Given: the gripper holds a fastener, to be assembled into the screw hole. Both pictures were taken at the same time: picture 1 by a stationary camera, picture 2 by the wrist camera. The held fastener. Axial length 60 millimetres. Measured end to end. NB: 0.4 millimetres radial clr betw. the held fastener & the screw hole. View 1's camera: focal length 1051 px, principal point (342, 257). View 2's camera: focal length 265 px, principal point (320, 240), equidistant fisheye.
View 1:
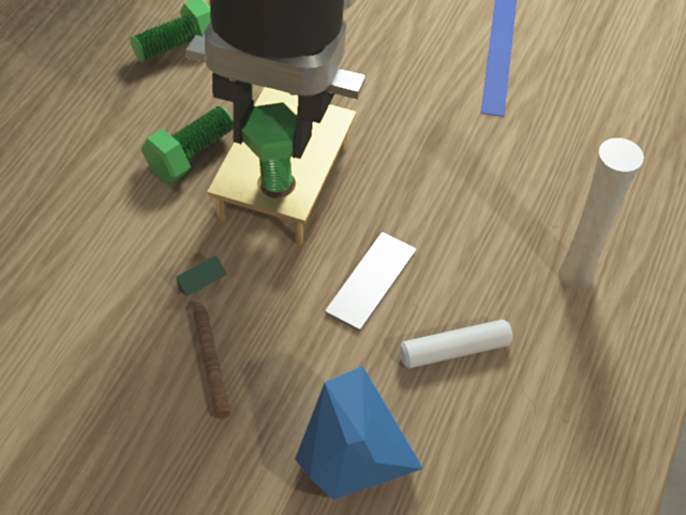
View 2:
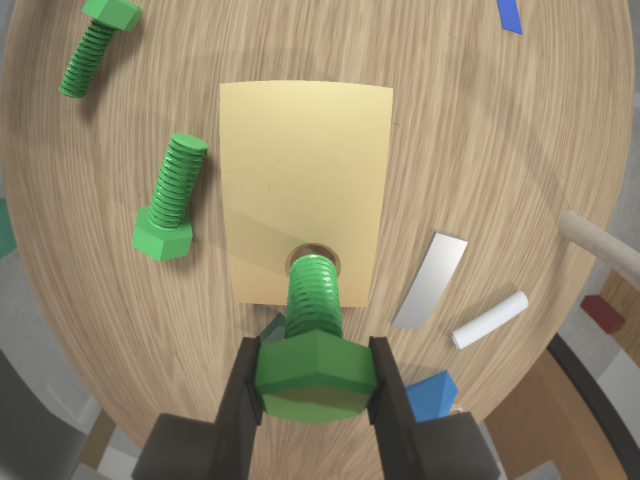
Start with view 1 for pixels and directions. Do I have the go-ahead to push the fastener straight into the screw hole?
No. Swing the fastener's rear end 7° further from the camera, pivoting on its tip. Then guide it straight in.
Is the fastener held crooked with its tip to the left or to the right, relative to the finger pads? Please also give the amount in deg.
left, 1°
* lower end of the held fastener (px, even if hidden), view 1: (276, 179)
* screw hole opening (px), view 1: (276, 183)
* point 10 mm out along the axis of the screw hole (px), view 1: (276, 173)
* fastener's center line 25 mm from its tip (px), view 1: (274, 157)
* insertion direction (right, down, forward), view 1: [-0.04, 0.59, 0.81]
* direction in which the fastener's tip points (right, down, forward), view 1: [-0.01, 0.48, 0.88]
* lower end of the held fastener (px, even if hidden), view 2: (313, 272)
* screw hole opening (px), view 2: (312, 268)
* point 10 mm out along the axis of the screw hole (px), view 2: (312, 280)
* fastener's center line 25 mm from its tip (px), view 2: (313, 316)
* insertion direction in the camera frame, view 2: [-0.02, -0.42, 0.91]
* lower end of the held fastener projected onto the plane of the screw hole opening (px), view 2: (313, 268)
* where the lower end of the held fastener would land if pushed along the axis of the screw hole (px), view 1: (276, 183)
